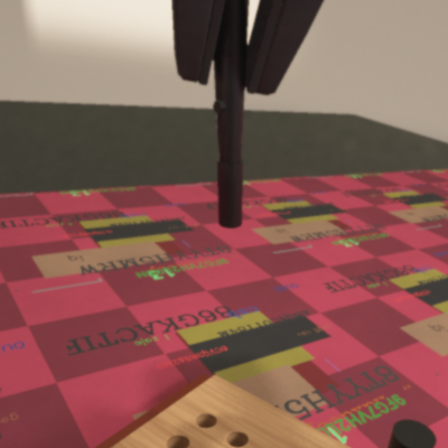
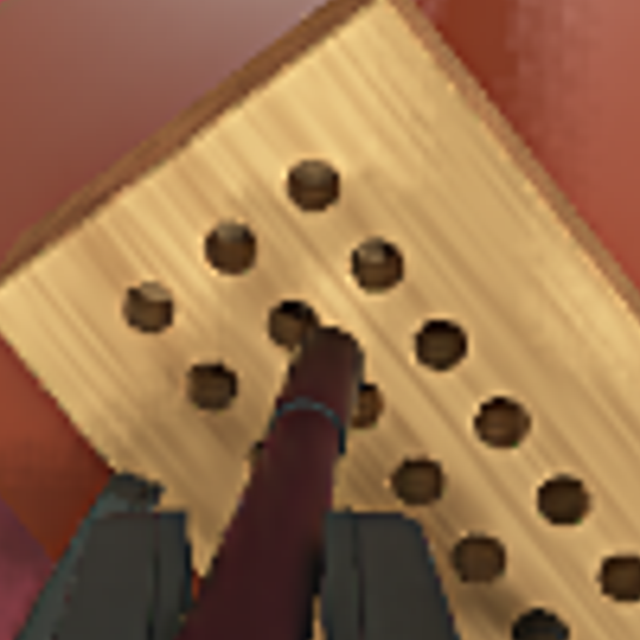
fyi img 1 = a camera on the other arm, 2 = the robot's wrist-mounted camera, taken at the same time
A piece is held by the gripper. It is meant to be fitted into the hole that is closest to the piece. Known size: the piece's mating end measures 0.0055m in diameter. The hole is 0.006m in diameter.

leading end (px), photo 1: [230, 223]
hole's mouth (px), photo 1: [205, 420]
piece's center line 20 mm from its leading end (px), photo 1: [230, 132]
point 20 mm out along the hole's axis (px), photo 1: [209, 364]
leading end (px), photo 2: [329, 359]
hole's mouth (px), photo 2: [312, 186]
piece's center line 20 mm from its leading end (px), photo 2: [294, 476]
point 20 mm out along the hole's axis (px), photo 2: [305, 239]
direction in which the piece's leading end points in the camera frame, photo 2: [0.15, -0.17, 0.97]
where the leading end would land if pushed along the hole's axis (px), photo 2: [342, 167]
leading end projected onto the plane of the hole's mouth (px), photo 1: [215, 413]
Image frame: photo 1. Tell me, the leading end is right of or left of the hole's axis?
right
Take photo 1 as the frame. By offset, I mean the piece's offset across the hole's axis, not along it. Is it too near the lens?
No
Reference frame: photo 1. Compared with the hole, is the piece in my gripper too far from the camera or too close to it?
It's too far from the camera.
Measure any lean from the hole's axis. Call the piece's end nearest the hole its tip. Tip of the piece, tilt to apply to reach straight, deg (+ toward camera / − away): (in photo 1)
2°
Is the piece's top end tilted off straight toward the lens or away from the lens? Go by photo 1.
Toward the lens, 2 degrees.
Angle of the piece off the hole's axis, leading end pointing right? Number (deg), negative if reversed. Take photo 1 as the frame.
+4
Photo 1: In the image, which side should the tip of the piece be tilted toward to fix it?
Left
